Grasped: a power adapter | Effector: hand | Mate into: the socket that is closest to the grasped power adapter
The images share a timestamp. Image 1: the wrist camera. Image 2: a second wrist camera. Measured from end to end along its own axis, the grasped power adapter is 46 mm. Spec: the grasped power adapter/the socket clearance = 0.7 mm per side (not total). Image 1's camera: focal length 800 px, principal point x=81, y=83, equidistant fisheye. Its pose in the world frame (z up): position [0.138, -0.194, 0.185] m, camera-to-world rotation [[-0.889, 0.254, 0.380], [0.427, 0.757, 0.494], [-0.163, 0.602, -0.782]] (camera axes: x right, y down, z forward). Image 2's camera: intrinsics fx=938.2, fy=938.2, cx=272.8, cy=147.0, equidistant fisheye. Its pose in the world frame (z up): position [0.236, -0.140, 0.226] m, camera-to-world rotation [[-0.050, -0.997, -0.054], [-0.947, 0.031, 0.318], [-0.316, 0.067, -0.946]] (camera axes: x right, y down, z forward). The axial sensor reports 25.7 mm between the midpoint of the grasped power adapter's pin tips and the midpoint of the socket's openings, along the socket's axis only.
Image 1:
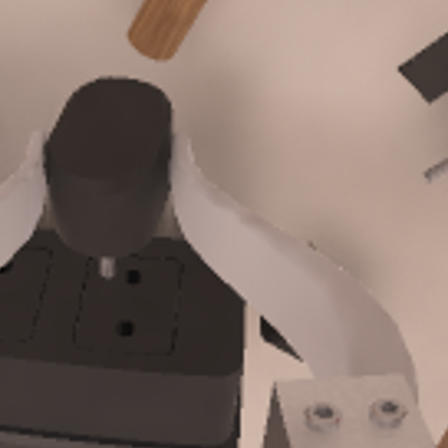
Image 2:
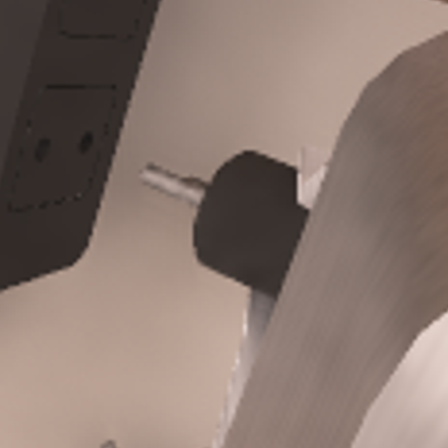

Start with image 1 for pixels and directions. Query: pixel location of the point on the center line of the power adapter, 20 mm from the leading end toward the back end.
x=115, y=196

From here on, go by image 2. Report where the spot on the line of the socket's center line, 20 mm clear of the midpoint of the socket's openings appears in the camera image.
x=140, y=177

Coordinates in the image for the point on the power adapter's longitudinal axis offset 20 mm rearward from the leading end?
x=245, y=213

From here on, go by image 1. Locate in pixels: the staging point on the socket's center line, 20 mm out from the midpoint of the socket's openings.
x=127, y=257

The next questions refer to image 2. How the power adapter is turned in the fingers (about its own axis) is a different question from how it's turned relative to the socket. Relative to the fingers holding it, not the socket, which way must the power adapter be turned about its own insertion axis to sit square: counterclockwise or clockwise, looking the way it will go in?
Counterclockwise

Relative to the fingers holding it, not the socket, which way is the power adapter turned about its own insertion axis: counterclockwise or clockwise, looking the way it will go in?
Clockwise

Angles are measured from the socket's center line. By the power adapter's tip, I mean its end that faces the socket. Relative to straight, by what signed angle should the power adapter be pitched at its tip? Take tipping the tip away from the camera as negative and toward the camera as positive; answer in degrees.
+7°

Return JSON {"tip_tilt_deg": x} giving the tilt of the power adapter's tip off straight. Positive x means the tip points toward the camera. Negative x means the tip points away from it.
{"tip_tilt_deg": -7}

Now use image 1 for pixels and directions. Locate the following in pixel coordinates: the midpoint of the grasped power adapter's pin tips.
x=119, y=243

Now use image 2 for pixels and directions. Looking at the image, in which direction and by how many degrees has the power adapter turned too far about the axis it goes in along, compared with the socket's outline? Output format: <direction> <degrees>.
clockwise 11

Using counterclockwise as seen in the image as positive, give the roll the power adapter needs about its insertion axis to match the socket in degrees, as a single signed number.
11

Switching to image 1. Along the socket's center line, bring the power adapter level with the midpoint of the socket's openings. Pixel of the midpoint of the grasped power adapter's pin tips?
x=122, y=301

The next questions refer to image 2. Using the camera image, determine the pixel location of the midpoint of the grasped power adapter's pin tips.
x=166, y=178

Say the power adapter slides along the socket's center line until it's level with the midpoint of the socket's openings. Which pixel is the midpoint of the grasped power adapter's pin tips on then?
x=67, y=137

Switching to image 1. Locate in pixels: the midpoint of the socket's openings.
x=129, y=302

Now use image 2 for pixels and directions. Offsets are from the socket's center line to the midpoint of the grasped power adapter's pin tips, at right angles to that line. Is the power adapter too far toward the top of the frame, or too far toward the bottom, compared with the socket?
Too far toward the top

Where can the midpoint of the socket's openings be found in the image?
x=65, y=145

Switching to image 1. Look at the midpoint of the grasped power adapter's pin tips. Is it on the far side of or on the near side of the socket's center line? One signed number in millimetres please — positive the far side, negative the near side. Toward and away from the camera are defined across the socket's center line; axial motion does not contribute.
0.3
